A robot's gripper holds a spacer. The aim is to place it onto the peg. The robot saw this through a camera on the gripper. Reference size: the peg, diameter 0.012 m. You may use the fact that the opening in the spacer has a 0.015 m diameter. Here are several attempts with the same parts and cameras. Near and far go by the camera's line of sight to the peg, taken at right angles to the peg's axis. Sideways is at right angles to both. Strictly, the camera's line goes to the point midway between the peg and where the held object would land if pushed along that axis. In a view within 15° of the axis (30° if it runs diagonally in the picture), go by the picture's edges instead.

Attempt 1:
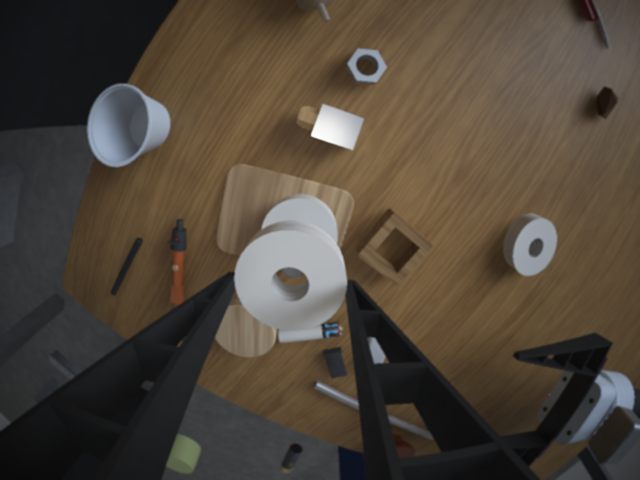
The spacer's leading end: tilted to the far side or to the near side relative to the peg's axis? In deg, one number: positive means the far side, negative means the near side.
0
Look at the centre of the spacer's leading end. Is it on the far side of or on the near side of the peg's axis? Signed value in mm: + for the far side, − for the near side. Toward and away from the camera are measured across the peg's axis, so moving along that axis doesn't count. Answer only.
0.0
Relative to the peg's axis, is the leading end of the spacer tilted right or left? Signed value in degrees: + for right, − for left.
0

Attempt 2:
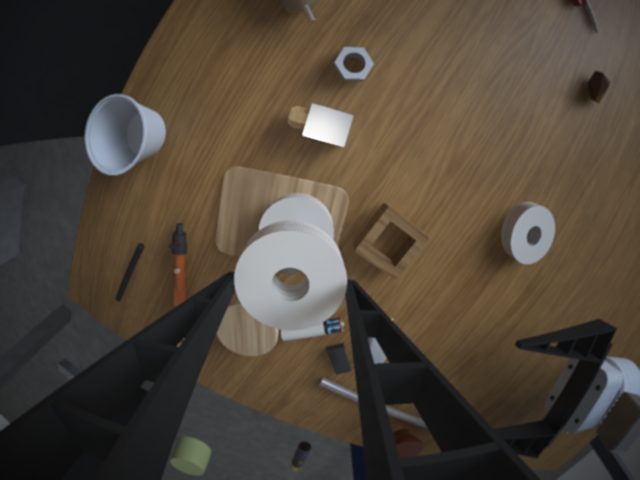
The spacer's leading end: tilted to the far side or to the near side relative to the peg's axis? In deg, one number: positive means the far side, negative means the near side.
0
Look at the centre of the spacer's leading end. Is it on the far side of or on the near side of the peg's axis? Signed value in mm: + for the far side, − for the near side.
-0.4
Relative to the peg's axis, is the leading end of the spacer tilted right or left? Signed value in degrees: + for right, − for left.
-3

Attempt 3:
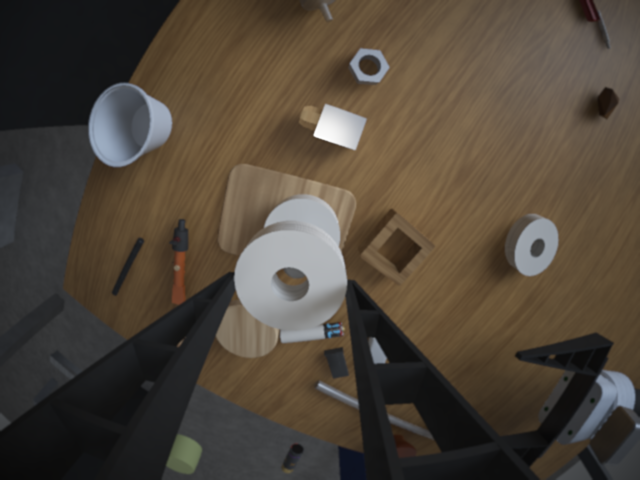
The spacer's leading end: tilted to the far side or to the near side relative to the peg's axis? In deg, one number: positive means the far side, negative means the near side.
0
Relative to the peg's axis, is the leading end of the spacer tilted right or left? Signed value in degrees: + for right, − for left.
0

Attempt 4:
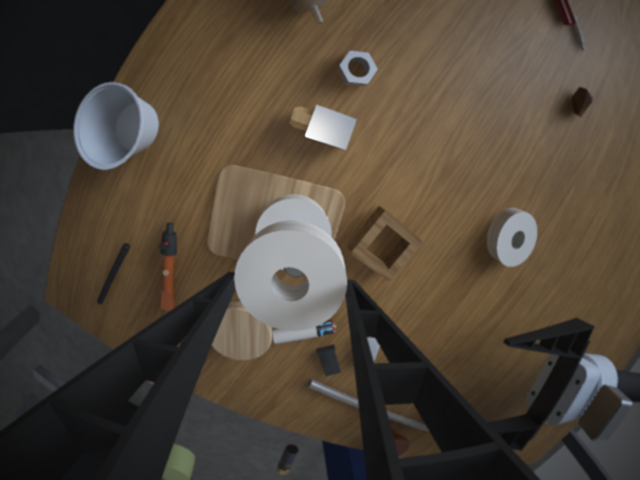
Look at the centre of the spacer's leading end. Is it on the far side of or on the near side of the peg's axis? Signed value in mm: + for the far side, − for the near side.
-0.1
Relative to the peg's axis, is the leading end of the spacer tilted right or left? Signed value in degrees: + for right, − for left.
+6

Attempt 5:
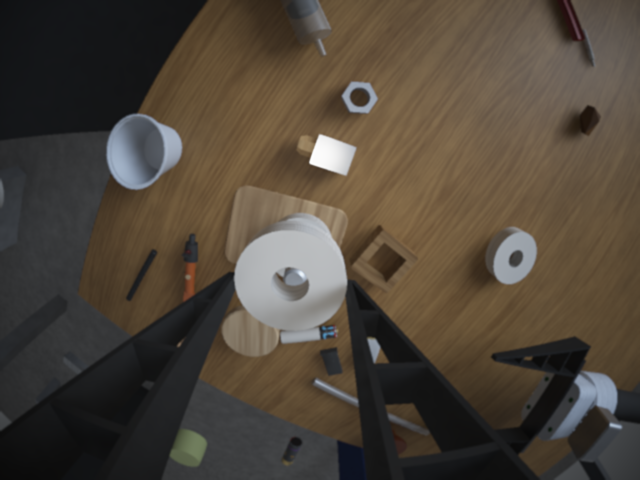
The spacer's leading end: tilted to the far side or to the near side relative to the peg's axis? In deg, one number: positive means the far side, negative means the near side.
0
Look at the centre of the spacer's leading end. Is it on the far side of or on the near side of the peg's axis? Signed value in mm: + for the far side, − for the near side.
-16.2
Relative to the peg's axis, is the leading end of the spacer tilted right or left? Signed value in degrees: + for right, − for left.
0

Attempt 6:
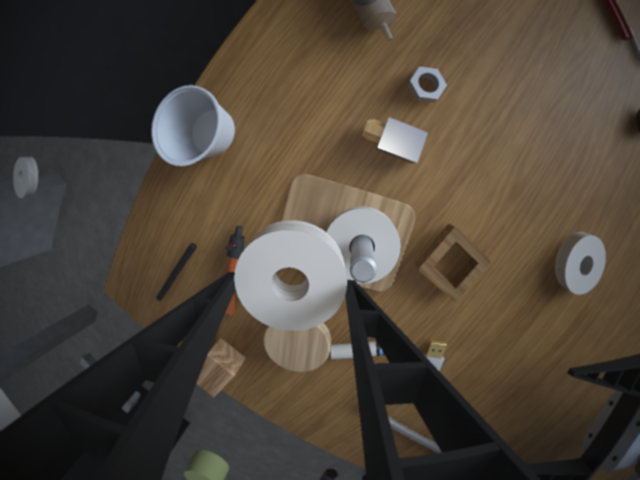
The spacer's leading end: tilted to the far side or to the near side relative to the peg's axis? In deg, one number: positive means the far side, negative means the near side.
-4
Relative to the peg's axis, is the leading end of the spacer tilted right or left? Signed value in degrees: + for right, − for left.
-9

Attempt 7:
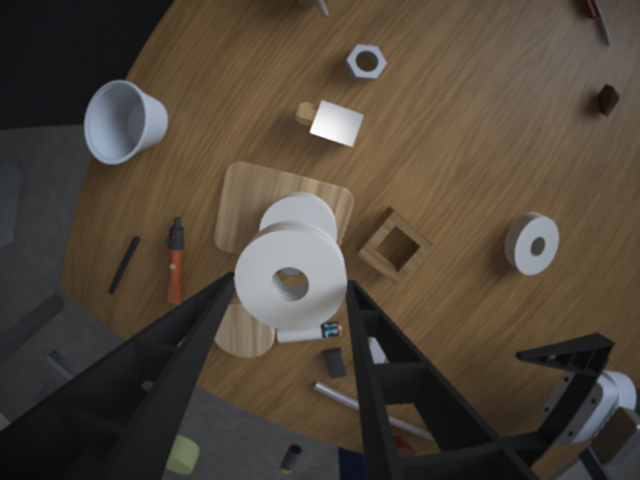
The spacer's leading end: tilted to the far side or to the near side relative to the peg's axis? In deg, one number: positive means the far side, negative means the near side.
0
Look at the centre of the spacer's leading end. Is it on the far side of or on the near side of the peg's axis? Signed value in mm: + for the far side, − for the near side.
+1.6
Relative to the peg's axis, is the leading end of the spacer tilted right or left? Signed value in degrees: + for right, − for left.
+1

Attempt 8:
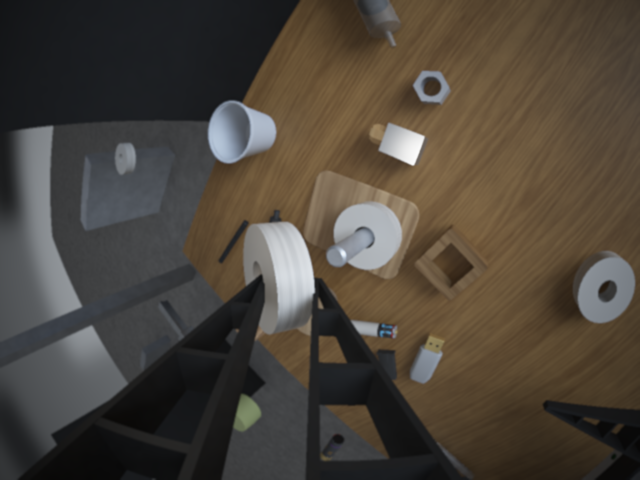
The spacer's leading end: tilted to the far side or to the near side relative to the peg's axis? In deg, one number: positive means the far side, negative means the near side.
-25
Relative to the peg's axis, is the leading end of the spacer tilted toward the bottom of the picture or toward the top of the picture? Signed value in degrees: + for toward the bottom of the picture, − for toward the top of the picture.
+21
